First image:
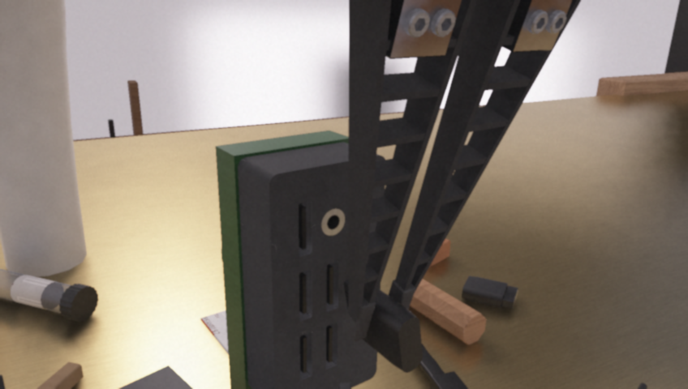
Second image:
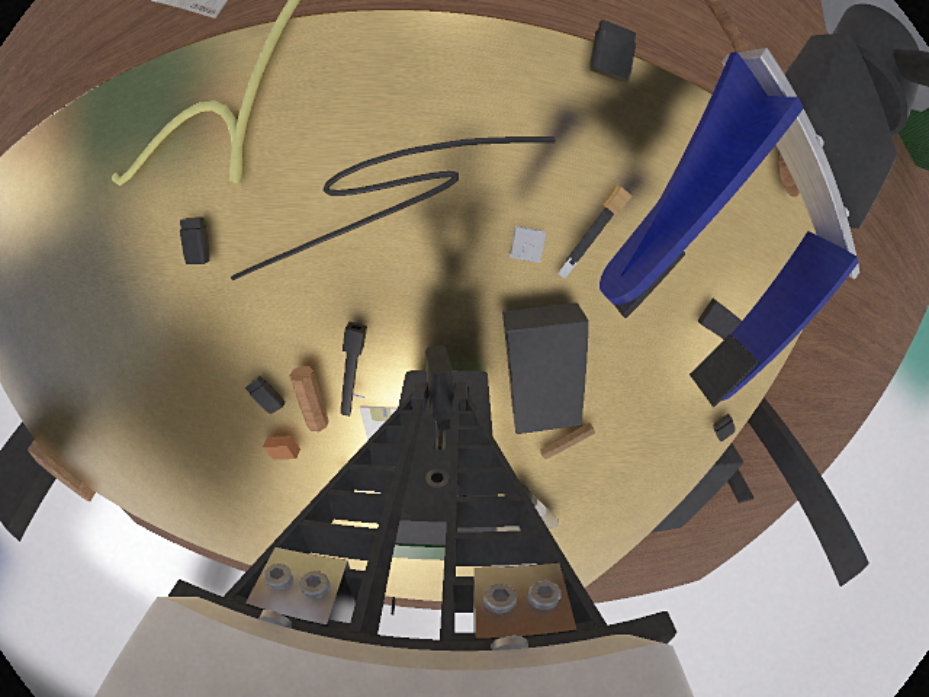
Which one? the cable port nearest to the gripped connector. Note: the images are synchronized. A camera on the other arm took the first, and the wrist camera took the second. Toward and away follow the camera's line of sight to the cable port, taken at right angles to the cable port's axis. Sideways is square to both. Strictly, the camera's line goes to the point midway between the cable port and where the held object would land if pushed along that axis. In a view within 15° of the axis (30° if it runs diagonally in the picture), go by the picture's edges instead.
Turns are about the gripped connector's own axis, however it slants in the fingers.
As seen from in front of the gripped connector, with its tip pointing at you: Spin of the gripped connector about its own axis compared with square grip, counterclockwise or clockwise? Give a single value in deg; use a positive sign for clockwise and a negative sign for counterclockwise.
12
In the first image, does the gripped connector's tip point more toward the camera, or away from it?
Away
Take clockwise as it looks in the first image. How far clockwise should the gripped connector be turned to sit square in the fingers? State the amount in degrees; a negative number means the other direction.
12
